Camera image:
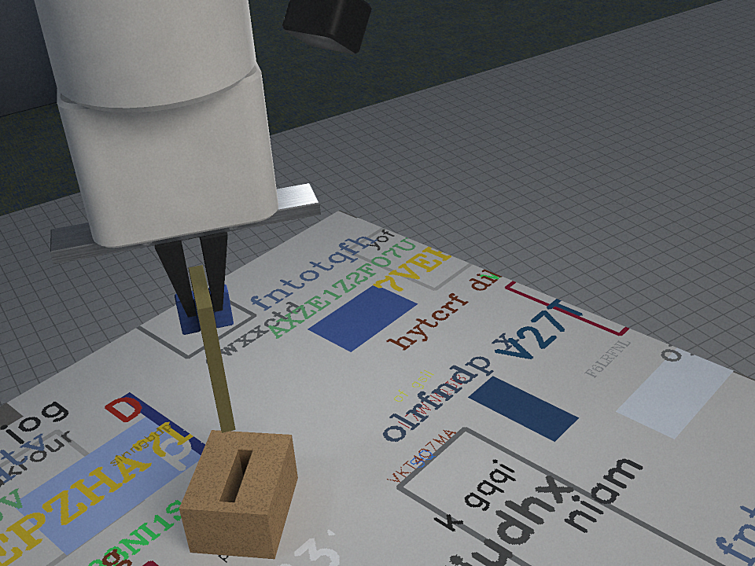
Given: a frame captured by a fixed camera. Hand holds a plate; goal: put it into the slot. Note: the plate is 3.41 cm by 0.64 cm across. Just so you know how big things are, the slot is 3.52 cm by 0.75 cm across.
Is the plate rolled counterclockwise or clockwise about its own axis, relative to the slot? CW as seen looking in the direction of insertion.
Counterclockwise
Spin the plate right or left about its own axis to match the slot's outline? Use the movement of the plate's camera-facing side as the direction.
Left
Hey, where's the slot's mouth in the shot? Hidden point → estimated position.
(236, 474)
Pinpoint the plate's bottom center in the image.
(223, 408)
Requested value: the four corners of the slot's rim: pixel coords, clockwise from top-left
(238, 449), (252, 449), (234, 501), (219, 500)
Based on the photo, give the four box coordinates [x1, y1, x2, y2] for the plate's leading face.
[212, 384, 235, 433]
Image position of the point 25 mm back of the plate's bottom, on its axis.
(215, 366)
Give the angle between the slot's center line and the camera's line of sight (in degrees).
46
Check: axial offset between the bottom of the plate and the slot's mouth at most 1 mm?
No
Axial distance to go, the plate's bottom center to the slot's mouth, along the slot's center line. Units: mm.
44 mm
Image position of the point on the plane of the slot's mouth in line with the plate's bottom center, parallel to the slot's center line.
(236, 474)
